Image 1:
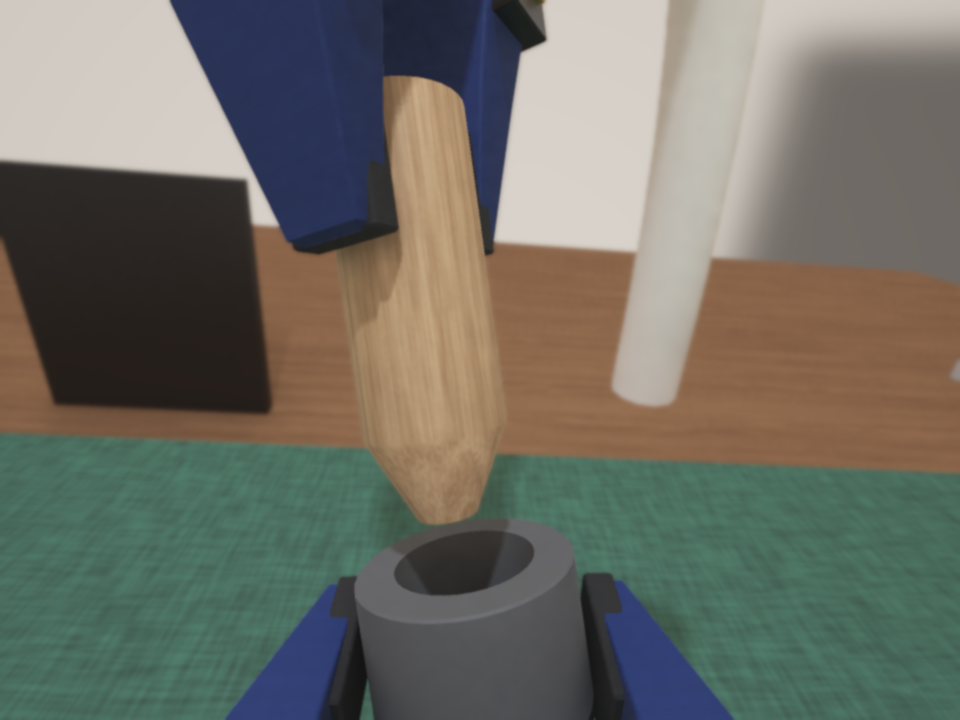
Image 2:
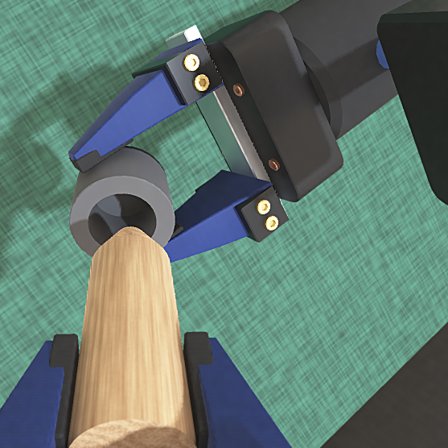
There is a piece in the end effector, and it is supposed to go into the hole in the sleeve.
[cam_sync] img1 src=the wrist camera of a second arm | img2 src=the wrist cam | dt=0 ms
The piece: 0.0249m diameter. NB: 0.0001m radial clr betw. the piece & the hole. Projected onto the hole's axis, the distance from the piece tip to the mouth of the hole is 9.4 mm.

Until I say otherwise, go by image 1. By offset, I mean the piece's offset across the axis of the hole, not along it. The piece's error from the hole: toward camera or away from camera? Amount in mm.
Toward camera, 2.2 mm.

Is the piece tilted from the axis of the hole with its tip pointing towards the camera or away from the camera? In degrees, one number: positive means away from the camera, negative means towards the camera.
-0.6

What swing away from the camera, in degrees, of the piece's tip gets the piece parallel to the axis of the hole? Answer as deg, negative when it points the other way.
0.6

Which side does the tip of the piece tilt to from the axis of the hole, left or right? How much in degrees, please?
left, 0.4 deg

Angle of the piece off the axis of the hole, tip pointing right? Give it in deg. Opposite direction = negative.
-0.4
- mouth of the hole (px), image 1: [464, 558]
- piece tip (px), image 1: [447, 513]
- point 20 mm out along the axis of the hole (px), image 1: [448, 449]
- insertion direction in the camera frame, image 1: [0.14, 0.99, 0.03]
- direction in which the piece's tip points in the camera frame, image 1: [0.14, 0.99, 0.02]
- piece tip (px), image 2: [130, 239]
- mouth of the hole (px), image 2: [122, 223]
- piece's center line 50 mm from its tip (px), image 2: [131, 370]
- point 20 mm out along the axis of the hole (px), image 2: [122, 259]
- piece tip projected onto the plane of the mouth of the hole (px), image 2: [129, 223]
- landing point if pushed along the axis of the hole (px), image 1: [455, 565]

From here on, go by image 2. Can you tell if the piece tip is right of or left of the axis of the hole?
right

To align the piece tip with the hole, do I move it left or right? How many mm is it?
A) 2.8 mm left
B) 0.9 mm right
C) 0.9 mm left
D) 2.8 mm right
A
